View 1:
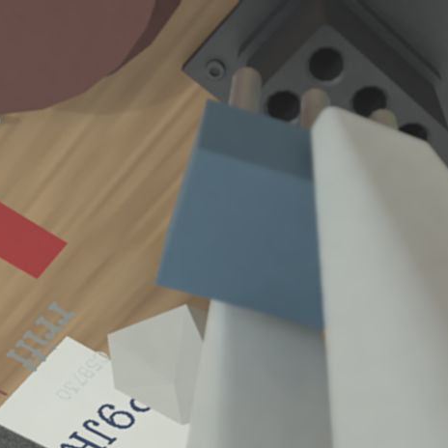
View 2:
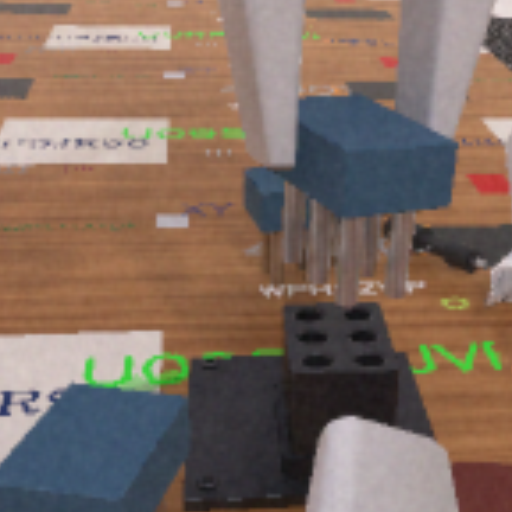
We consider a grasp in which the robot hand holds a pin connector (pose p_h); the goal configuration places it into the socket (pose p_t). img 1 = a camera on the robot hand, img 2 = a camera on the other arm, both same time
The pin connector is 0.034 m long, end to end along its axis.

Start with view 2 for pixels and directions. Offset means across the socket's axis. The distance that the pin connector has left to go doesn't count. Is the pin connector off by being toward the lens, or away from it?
Toward the lens, 14 mm.
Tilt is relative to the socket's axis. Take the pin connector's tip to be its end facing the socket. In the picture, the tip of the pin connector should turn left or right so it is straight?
right
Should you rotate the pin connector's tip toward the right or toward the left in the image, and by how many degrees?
Toward the right, 3°
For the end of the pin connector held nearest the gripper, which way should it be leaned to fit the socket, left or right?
left
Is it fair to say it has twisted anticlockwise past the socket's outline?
Yes
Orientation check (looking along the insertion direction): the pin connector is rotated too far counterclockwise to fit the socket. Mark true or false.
True
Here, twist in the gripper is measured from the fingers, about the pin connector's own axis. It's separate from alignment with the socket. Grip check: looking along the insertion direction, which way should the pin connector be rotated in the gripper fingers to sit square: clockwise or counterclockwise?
Clockwise
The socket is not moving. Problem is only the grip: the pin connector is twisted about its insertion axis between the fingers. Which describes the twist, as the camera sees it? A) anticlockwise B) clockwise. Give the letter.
A
